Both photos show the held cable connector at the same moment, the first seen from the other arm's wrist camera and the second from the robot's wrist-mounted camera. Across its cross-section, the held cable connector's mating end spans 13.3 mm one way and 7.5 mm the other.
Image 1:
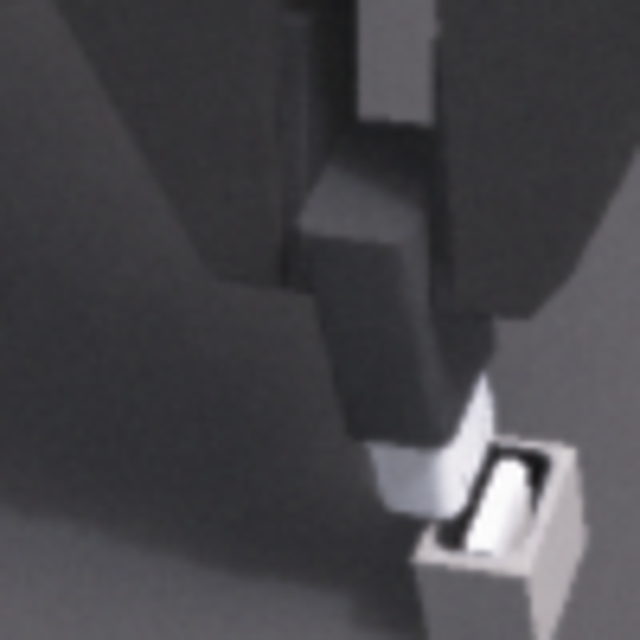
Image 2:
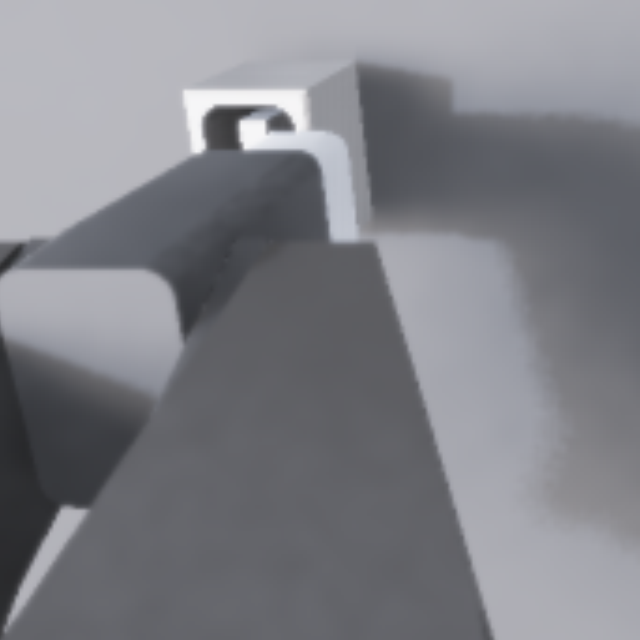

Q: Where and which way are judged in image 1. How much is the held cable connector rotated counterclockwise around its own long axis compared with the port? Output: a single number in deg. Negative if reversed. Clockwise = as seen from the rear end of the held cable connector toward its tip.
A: 0

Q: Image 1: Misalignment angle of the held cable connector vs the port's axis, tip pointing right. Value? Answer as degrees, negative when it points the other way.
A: 1

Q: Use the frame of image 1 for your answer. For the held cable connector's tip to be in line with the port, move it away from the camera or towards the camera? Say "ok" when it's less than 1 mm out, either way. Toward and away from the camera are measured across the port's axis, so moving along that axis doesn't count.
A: towards

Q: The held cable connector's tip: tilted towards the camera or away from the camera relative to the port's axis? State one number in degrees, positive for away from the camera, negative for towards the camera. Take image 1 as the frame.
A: 0
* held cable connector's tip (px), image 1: (439, 463)
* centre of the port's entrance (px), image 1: (495, 499)
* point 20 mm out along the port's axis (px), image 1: (469, 341)
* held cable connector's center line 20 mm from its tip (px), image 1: (405, 303)
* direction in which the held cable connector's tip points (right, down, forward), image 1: [0.01, 0.65, 0.76]
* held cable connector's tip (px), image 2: (312, 204)
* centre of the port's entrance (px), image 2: (256, 181)
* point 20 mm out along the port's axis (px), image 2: (140, 266)
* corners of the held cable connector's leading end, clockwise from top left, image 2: (258, 131), (346, 131), (363, 274), (279, 275)
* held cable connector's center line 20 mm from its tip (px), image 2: (212, 296)
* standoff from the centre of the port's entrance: 2.2 mm
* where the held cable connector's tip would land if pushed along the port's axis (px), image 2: (320, 197)
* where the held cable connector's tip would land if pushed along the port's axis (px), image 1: (442, 479)

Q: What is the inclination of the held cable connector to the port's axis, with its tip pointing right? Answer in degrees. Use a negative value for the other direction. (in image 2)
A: -1

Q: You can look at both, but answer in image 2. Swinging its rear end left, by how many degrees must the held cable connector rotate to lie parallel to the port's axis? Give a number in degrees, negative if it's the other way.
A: 1
